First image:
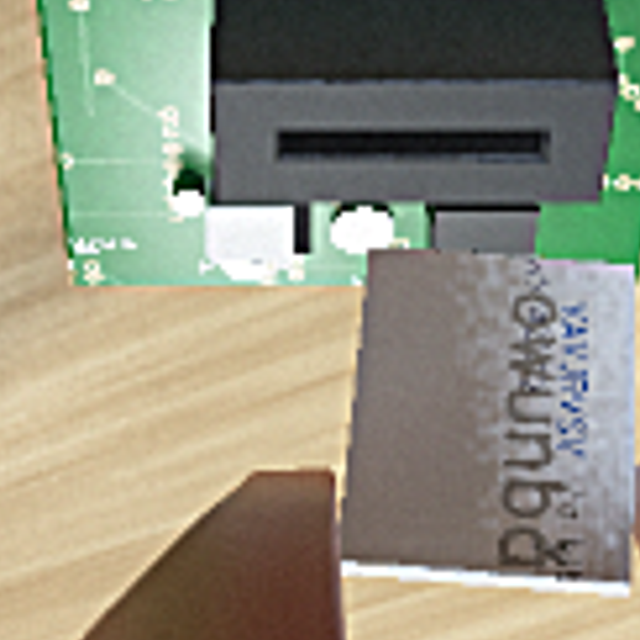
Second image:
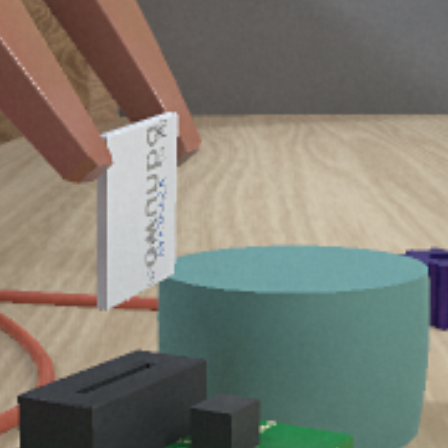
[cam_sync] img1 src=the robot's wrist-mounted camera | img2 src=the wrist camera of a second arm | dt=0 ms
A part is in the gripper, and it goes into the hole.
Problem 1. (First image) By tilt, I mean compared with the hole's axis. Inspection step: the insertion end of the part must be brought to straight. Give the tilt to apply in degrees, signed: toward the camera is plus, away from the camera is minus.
-6°

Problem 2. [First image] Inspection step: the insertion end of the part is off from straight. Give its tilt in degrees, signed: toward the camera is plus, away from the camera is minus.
6°

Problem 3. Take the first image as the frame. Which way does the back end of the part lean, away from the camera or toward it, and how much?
Away from the camera, 6 degrees.

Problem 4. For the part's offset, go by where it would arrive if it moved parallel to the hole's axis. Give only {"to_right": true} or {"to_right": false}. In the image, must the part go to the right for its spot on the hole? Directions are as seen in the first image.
{"to_right": false}

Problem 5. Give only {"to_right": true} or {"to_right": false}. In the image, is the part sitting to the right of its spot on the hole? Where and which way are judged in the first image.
{"to_right": true}

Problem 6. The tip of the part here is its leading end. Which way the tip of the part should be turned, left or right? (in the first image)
It should be turned to the left.

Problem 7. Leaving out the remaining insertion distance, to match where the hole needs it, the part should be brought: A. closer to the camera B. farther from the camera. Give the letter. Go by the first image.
A

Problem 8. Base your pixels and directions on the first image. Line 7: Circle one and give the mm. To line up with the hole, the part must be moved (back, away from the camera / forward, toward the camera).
Forward, toward the camera, 1.1 mm

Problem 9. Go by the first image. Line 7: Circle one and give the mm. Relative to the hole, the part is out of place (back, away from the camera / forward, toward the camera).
Back, away from the camera, 1.1 mm
